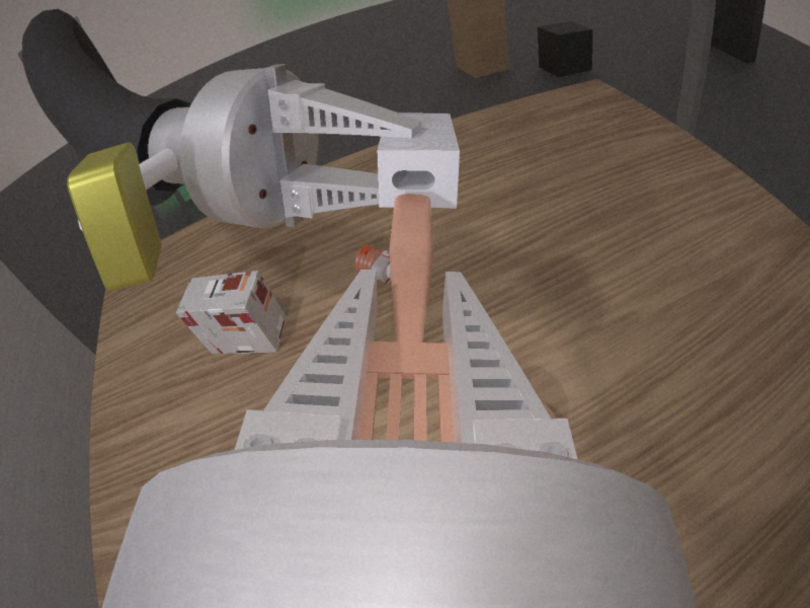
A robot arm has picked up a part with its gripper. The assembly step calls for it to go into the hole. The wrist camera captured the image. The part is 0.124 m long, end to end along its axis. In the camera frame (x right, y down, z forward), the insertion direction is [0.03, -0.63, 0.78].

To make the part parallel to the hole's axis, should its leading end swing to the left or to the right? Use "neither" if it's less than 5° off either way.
neither

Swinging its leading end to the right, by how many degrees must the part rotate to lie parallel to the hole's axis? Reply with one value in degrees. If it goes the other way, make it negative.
0

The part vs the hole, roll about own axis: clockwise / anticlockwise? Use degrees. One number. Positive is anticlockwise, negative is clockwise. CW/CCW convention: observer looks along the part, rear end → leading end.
-1

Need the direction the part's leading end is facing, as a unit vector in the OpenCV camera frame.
[0.03, -0.61, 0.79]

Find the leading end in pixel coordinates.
(412, 197)

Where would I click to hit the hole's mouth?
(413, 180)

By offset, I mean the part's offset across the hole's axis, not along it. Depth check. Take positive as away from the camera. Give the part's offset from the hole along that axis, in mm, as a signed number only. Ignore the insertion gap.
+5.6

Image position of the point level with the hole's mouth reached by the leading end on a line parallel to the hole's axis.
(412, 192)

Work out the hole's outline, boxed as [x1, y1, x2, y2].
[391, 170, 434, 190]

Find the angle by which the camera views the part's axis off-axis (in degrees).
24

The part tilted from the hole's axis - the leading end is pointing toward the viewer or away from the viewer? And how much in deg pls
1° away

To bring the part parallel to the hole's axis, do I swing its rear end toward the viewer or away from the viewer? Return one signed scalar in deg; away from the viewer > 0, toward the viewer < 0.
1

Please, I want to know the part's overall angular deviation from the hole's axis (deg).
1
